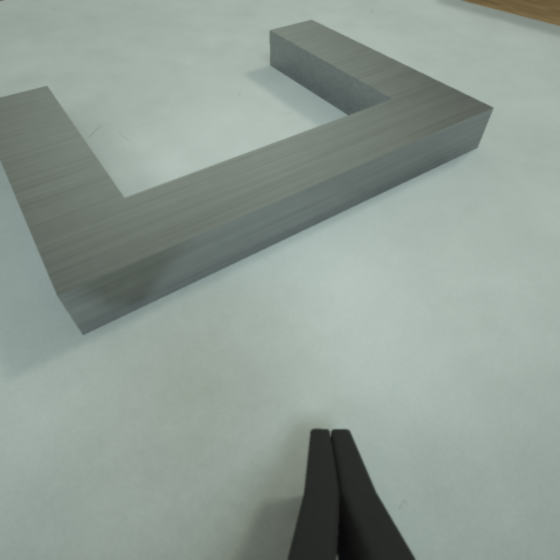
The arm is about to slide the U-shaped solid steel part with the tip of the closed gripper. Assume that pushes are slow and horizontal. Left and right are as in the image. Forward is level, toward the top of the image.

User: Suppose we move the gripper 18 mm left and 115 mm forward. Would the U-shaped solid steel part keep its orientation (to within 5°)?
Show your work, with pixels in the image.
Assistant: The push goes from [329, 461] to [260, 155].
In the image, it goes mostly up.
The center of mass is at [253, 142].
The push's line passes through the center of mass.
Pushing up, through the center of mass, slides it with almost no turn.
Answer: Yes

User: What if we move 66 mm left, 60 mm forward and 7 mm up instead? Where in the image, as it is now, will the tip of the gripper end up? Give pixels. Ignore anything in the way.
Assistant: [92, 240]
